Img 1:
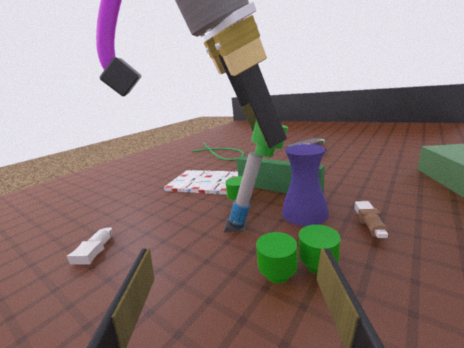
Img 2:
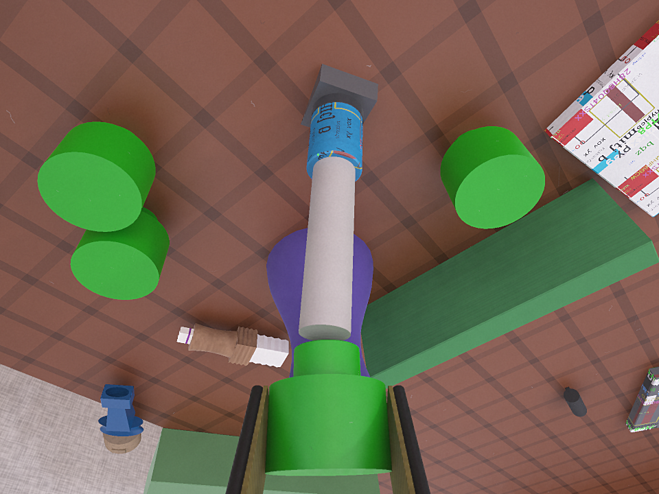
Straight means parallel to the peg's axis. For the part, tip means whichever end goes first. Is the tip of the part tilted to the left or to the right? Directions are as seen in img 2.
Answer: The tip is tilted to the left.
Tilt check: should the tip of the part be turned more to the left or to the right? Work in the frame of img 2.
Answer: right
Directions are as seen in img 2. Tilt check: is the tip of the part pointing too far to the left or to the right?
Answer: left
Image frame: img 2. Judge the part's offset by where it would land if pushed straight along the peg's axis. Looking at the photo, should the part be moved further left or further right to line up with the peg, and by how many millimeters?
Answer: Further left, 1.0 mm
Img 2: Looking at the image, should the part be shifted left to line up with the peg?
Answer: Yes
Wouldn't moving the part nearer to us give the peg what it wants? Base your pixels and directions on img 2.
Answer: Yes
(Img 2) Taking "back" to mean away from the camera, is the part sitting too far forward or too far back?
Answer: too far back
